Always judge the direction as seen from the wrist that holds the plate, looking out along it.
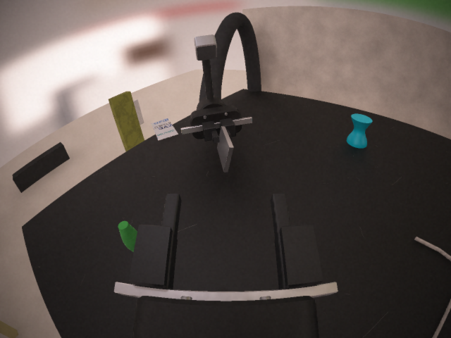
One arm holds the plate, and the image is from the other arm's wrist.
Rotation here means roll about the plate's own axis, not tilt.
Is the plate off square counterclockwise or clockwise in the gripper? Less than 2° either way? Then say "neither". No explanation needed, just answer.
counterclockwise
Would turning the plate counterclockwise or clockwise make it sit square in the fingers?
clockwise
